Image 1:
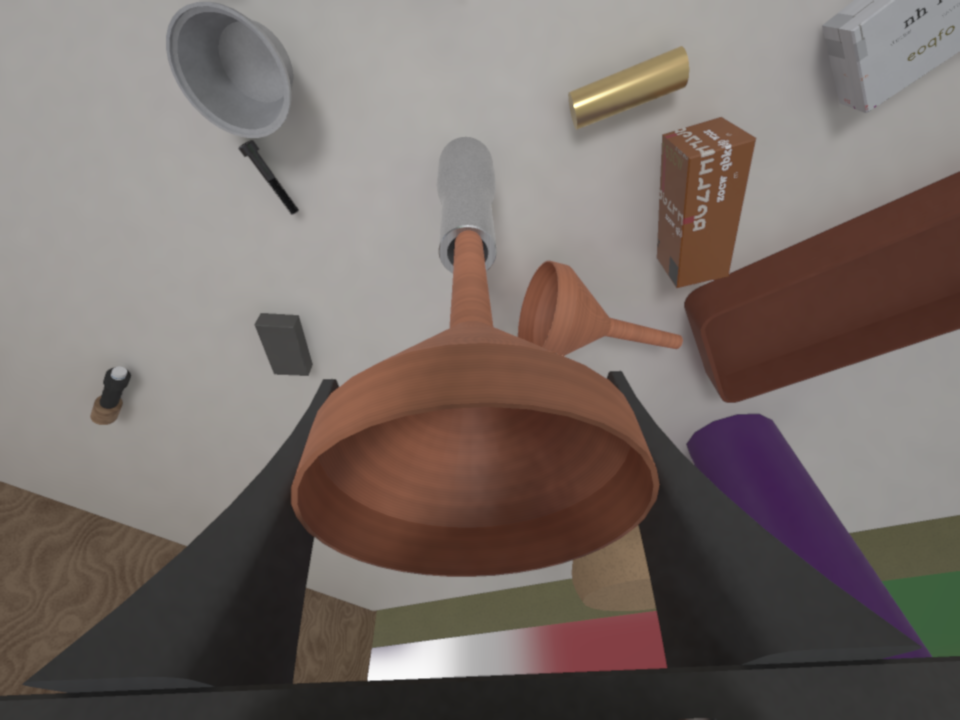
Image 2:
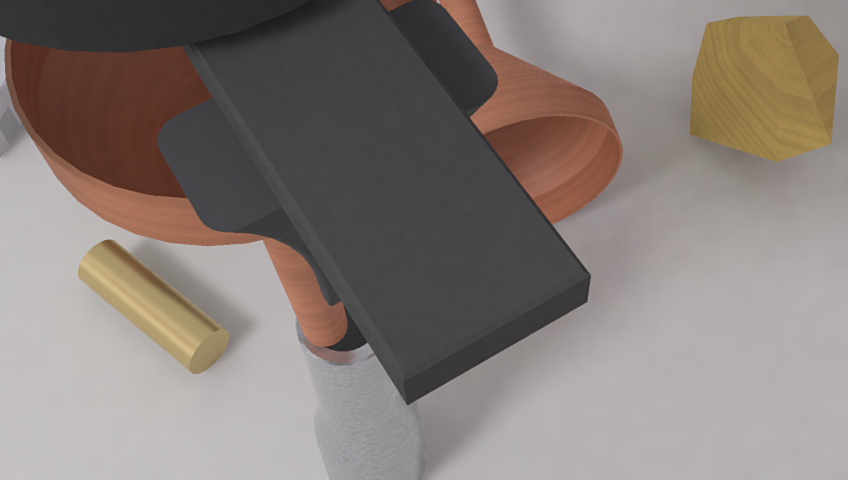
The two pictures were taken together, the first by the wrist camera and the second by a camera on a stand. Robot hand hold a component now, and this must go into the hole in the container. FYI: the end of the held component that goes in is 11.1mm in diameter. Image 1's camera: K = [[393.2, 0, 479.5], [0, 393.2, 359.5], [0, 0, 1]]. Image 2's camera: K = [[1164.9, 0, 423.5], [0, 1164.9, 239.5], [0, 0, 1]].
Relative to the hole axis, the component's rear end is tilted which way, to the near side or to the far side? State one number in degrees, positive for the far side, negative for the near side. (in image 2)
0

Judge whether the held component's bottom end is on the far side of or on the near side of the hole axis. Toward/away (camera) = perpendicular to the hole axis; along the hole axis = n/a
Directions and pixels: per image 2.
Near side

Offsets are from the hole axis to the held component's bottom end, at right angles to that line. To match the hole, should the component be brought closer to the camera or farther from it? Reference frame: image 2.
Farther

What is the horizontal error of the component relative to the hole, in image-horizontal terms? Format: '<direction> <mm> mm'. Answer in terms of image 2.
left 4.0 mm

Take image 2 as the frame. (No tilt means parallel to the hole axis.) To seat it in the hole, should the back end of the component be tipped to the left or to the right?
right

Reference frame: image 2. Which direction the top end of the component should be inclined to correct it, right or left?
It should be inclined to the right.
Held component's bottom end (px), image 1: (468, 243)
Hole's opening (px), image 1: (467, 253)
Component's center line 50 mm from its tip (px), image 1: (471, 343)
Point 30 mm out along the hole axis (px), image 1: (468, 308)
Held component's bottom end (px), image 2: (325, 325)
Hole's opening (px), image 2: (344, 319)
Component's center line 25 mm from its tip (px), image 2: (304, 265)
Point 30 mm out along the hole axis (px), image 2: (327, 242)
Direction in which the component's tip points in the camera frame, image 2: [0.07, 0.49, 0.87]
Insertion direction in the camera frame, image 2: [0.04, 0.51, 0.86]
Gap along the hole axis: 0.07 cm
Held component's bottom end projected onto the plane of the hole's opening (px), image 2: (325, 327)
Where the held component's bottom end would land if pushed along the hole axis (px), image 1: (468, 242)
